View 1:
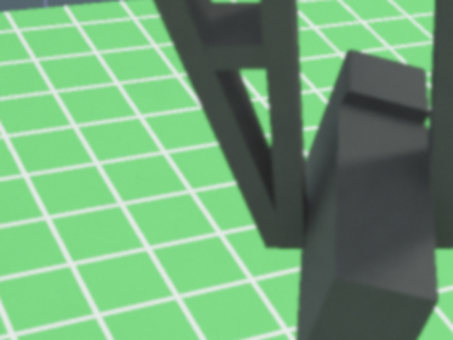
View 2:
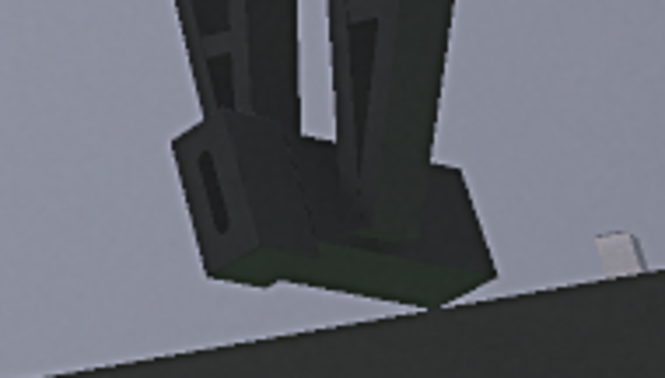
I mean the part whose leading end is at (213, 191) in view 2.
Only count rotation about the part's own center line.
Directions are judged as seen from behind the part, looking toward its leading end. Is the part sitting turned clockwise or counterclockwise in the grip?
Clockwise
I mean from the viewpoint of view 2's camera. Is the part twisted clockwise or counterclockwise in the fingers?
Counterclockwise
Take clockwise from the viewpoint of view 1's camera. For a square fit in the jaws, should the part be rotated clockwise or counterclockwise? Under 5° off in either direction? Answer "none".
Counterclockwise
